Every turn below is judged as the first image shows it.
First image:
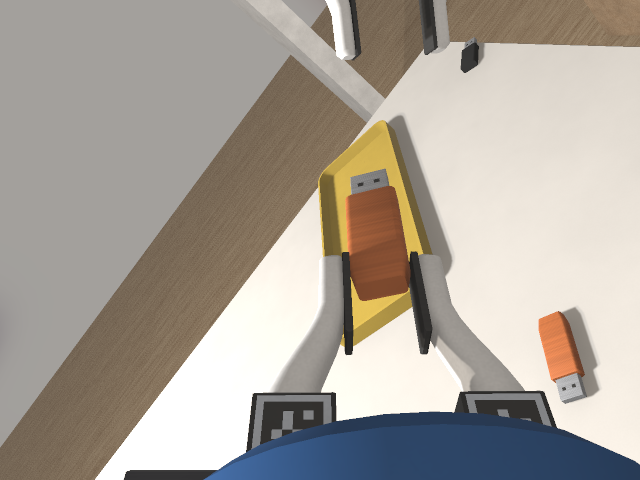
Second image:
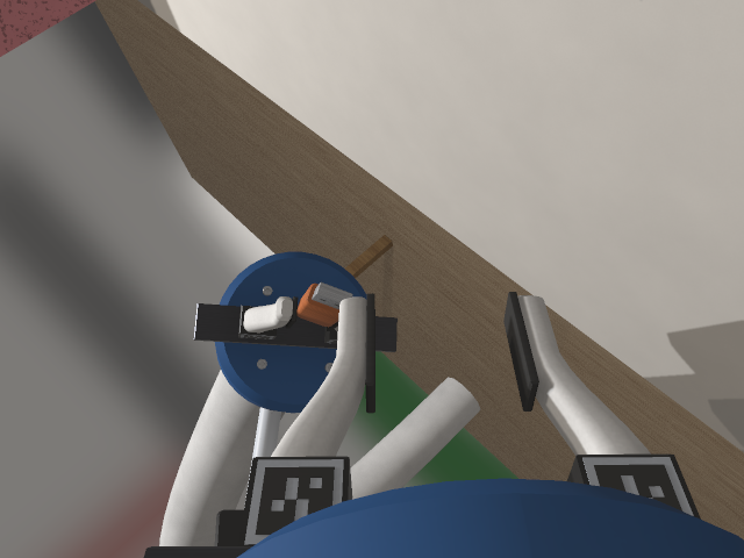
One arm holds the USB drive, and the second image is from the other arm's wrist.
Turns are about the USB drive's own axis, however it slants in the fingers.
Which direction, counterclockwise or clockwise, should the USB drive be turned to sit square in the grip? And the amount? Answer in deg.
16° clockwise

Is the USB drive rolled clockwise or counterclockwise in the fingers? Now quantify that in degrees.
16° counterclockwise
